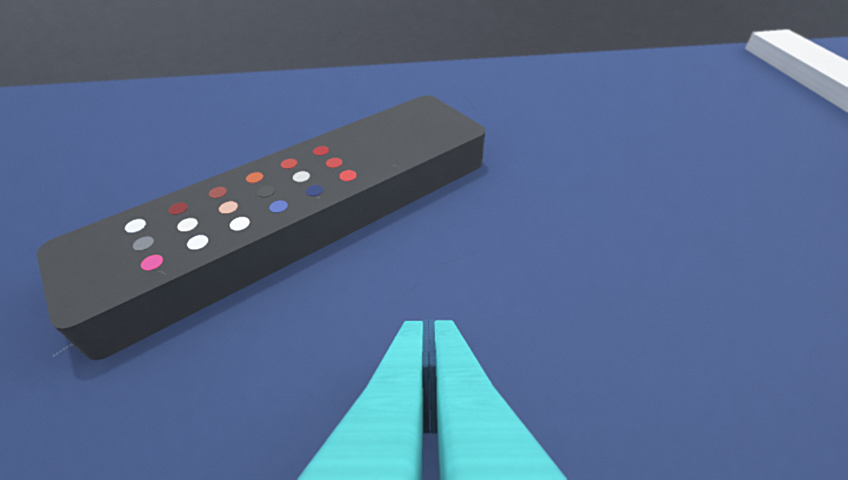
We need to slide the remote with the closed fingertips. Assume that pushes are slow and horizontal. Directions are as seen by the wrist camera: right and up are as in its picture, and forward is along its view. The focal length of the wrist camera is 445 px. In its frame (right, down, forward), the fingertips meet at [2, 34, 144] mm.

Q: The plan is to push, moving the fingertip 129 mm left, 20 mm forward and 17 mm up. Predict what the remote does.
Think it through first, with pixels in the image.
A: The push goes from [428, 345] to [75, 286].
In the image, it goes mostly left.
The center of mass is at [297, 198].
The push's line passes below the center of mass.
Pushing left, below the center of mass, turns it clockwise.
Answer: It slides, and turns clockwise by about 15° (seen from above).
